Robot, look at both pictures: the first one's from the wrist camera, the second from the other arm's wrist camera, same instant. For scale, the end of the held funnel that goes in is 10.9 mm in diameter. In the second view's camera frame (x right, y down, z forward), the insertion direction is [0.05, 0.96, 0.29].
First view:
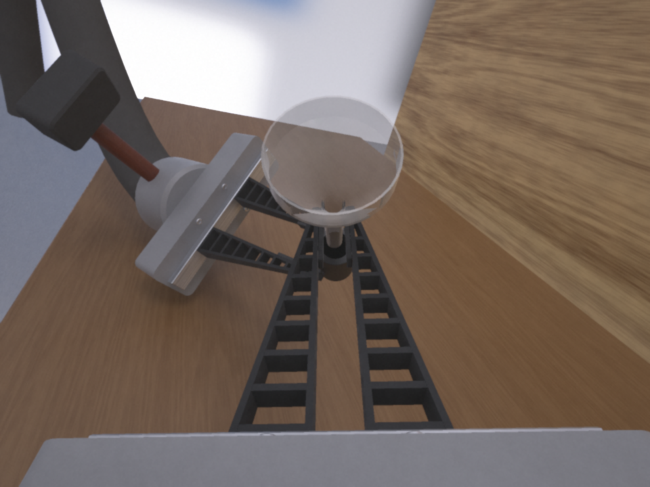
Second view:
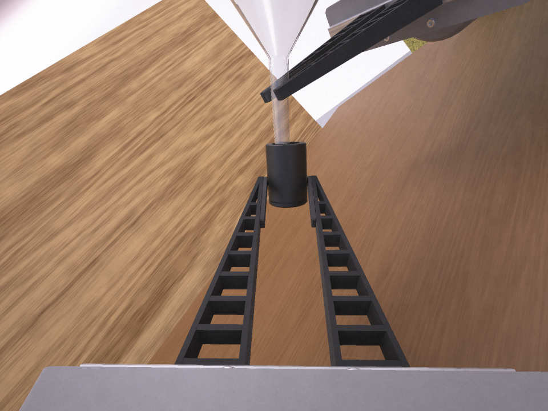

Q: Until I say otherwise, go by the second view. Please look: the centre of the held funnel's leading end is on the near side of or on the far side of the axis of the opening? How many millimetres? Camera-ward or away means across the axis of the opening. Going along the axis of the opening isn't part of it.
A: near side, 2 mm
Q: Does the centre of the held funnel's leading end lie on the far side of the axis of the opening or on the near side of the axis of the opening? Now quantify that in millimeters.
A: near side, 2 mm
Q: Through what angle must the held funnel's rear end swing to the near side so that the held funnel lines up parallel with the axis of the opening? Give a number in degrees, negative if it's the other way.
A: 0
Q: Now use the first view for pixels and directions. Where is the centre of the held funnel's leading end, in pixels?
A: [334, 240]
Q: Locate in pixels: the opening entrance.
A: [335, 245]
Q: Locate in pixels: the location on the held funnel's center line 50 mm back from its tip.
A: [333, 199]
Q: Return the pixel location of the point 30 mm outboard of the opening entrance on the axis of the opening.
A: [335, 223]
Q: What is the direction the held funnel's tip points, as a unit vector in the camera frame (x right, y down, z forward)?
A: [0.04, 0.36, 0.93]
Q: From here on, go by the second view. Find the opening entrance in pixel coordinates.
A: [285, 143]
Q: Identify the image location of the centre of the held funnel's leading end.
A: [282, 143]
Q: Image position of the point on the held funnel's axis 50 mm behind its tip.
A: [278, 47]
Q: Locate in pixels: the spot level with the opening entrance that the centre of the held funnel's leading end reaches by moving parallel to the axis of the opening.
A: [282, 143]
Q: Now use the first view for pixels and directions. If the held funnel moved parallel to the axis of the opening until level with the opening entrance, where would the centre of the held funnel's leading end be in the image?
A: [334, 240]
